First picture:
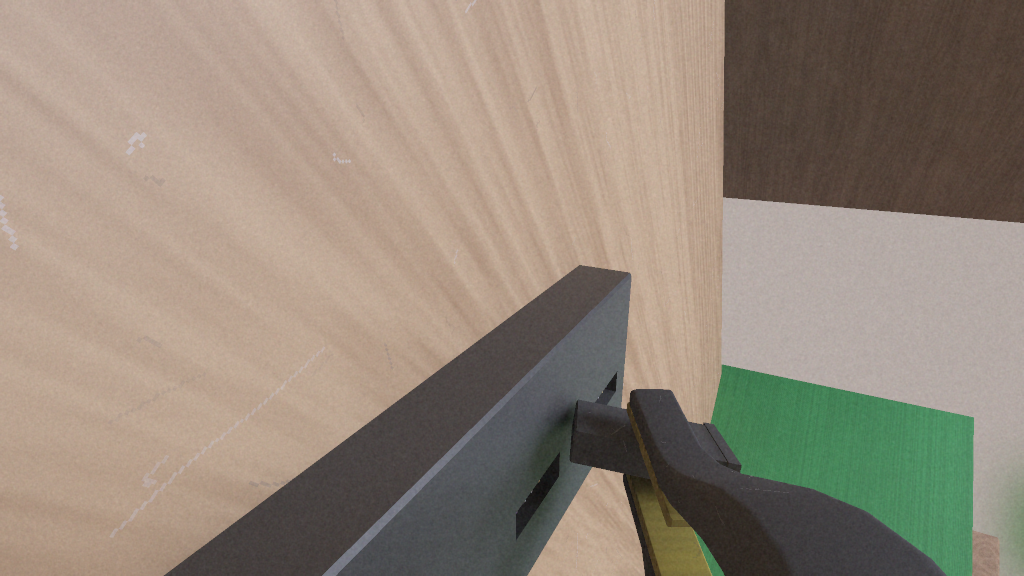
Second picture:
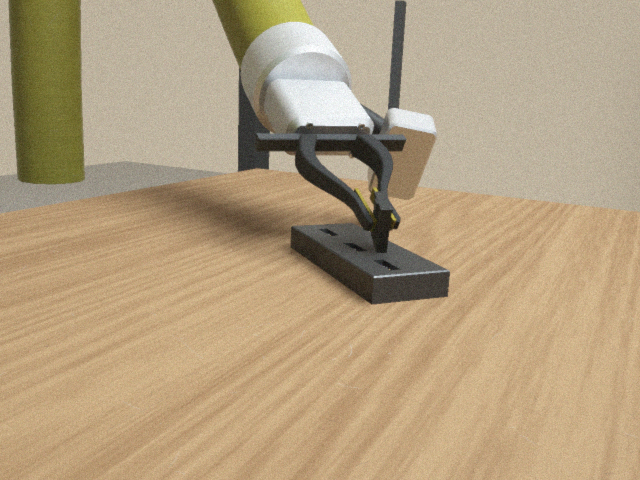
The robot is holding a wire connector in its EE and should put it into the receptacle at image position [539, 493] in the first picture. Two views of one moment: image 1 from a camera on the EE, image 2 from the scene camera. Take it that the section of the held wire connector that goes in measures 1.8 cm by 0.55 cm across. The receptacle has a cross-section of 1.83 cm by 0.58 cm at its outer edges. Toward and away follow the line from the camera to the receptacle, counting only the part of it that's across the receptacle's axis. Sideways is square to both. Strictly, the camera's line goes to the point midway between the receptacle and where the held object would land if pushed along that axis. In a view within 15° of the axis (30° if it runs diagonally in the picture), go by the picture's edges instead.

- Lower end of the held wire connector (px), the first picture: (573, 427)
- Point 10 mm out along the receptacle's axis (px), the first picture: (592, 511)
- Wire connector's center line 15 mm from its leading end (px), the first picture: (656, 445)
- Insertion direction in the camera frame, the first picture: [-0.89, -0.16, 0.44]
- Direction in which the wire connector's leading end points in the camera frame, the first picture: [-0.98, -0.18, 0.12]
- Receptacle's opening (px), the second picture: (355, 247)
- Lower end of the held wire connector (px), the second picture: (378, 243)
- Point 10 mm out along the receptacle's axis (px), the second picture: (356, 229)
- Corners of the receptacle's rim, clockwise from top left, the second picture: (343, 243), (352, 242), (367, 250), (357, 251)
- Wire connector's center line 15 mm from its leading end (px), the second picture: (381, 219)
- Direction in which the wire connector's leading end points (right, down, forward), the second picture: [-0.04, 0.84, 0.55]
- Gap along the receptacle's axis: 3.1 mm
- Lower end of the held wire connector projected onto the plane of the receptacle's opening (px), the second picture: (378, 249)
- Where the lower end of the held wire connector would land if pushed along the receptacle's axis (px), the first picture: (557, 423)
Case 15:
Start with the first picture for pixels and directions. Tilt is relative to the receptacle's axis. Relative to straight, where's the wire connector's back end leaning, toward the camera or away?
It's leaning away from the camera.
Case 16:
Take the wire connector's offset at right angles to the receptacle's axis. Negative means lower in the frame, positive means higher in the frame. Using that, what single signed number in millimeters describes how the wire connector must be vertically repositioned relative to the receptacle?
-12.7 mm
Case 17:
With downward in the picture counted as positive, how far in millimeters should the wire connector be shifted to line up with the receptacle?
+12.7 mm
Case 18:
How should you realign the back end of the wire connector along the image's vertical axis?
Tilt it down
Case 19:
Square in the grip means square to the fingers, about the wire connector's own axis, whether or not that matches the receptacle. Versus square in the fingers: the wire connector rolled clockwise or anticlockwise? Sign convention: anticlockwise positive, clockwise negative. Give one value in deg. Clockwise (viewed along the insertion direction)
-15
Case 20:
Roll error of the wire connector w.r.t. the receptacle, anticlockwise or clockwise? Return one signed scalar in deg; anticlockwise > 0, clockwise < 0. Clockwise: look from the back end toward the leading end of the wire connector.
-16
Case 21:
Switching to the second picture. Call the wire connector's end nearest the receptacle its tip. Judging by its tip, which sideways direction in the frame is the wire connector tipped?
Left
